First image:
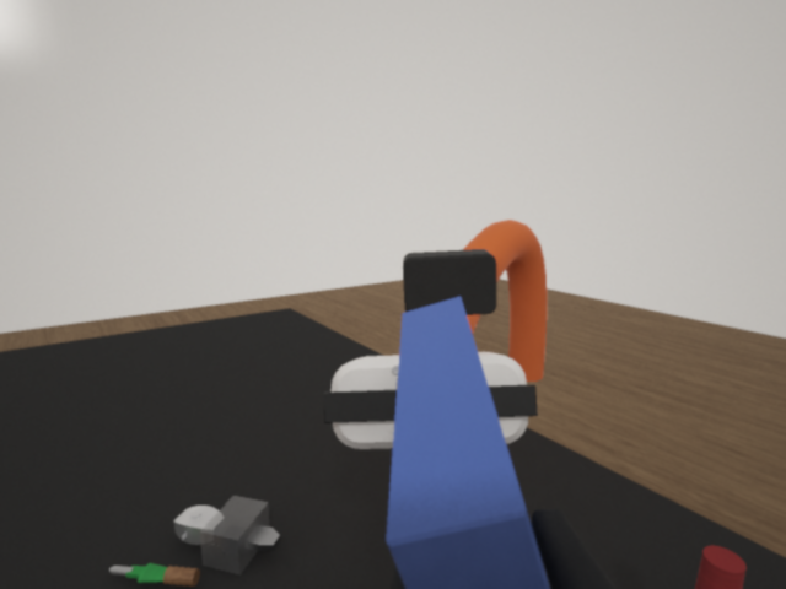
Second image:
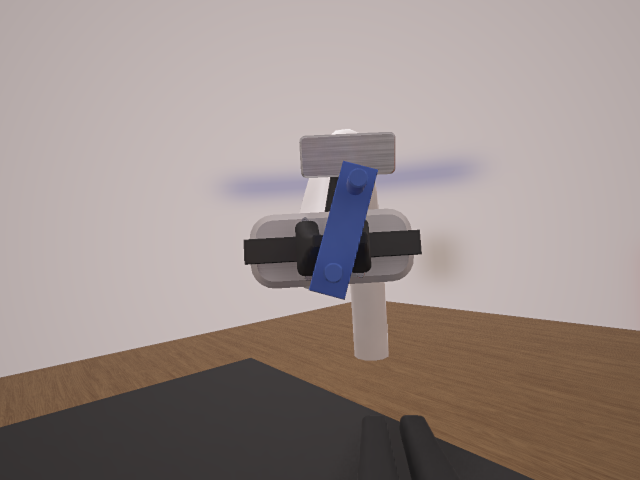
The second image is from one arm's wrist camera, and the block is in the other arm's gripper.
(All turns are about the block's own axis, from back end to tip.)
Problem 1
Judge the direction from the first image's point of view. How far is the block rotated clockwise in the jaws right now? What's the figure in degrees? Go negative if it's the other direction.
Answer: -18
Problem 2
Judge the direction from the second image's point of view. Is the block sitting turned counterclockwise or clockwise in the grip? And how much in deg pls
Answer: clockwise, 18°
